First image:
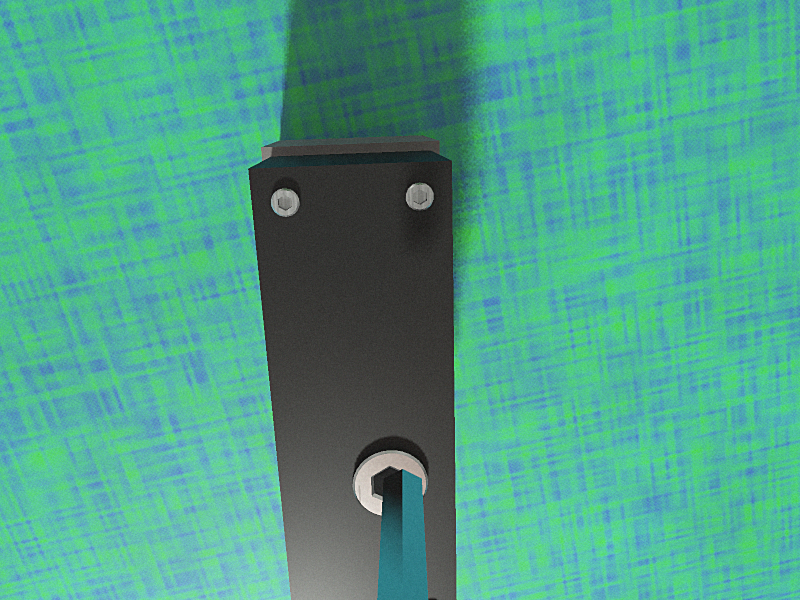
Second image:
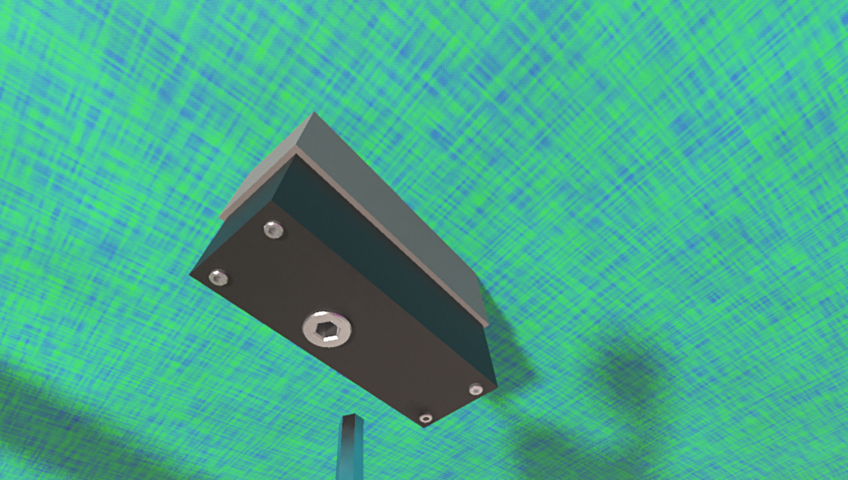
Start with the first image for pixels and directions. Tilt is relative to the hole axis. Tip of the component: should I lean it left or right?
Left.
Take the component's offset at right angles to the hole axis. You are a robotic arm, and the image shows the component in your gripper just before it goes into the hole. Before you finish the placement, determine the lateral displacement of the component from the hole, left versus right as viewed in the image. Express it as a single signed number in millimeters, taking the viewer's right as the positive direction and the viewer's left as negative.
+1.9 mm
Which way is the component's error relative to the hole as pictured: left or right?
Right
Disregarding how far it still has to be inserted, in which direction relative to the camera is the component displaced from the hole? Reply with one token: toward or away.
toward
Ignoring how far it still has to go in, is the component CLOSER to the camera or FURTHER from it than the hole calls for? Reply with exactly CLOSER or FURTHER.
CLOSER
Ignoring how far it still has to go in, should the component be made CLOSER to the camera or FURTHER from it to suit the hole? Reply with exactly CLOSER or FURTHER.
FURTHER
